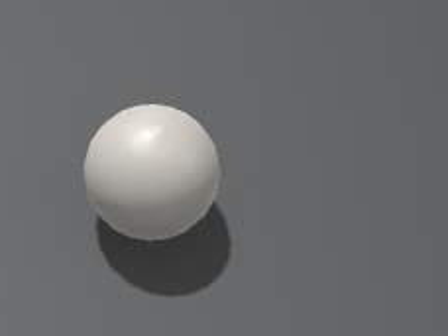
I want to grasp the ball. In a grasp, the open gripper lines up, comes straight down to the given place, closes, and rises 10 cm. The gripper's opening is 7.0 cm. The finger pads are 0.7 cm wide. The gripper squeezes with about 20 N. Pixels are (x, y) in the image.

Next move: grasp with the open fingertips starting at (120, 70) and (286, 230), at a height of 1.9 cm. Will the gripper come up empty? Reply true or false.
true
